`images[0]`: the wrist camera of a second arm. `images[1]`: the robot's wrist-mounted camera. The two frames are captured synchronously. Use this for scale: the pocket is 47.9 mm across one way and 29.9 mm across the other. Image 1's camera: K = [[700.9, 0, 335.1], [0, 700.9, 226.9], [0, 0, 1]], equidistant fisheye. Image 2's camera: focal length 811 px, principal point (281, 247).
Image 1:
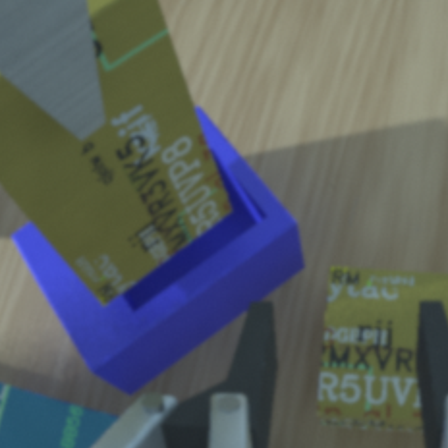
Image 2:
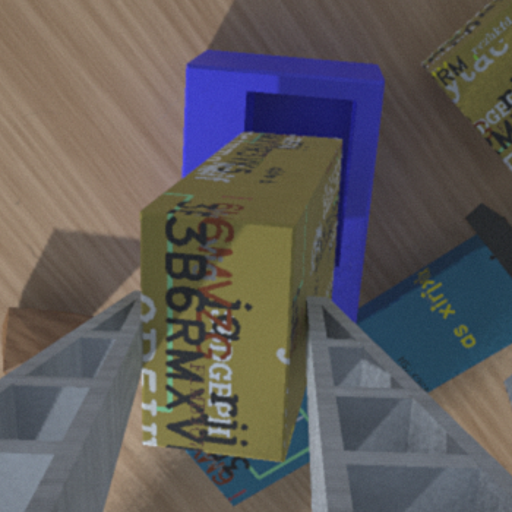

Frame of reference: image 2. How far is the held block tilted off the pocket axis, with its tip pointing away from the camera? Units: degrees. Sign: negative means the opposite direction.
1
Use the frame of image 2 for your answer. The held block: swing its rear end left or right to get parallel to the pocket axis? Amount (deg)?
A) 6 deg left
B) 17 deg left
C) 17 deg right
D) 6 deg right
D
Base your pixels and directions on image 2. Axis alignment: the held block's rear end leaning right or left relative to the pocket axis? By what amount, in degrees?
left, 6 deg
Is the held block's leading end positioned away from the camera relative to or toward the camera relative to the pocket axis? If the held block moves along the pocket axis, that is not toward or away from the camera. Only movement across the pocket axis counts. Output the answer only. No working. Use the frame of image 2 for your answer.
away
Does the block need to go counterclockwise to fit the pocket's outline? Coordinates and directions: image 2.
No
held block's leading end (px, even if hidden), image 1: (144, 227)
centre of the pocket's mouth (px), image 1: (173, 226)
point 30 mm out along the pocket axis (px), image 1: (147, 180)
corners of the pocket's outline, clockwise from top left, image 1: (84, 236), (211, 147), (267, 216), (133, 312)
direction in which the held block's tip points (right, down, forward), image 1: [0.06, 0.49, 0.87]
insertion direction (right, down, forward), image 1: [0.02, 0.40, 0.92]
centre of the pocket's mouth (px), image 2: (294, 181)
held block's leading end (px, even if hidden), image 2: (288, 216)
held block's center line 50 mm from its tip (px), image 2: (252, 276)
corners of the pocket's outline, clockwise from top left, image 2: (246, 90), (357, 100), (339, 267), (235, 257)
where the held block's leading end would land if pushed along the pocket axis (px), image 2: (290, 207)
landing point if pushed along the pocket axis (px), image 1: (152, 239)
